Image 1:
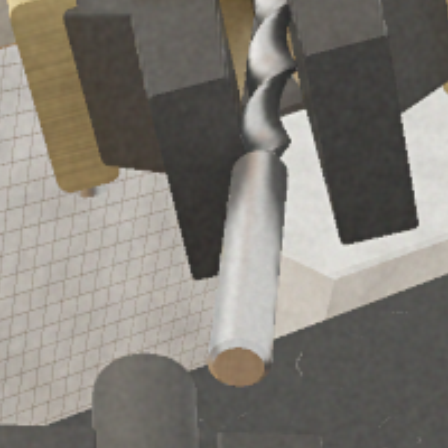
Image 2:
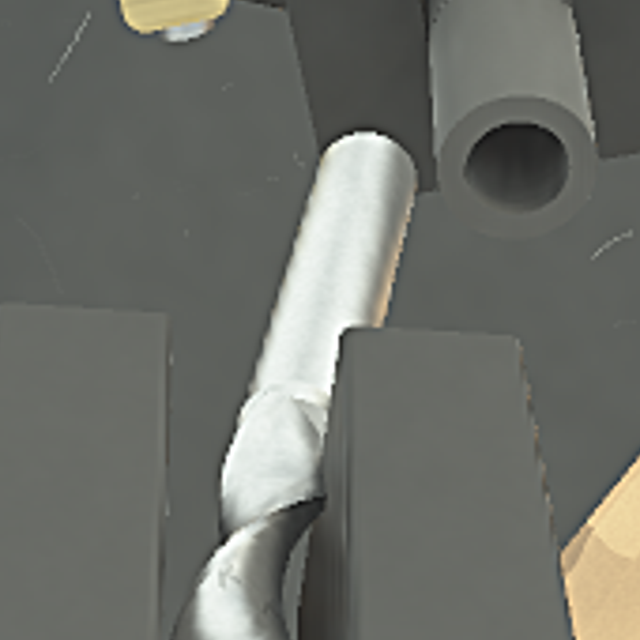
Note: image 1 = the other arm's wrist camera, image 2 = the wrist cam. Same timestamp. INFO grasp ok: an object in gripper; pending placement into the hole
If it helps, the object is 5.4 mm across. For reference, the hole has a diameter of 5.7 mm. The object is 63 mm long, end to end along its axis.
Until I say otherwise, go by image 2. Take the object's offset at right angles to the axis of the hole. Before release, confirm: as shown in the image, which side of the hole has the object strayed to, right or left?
Left
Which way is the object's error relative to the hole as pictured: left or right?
Left
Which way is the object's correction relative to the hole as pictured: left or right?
Right
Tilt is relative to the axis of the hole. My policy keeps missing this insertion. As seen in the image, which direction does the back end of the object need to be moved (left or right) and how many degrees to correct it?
Right, 7 degrees
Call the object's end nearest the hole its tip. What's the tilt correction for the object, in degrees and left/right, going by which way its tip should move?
7° left
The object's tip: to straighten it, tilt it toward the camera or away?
Toward, by 2°.
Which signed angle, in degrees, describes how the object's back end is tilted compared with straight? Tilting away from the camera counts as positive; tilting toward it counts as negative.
-2°
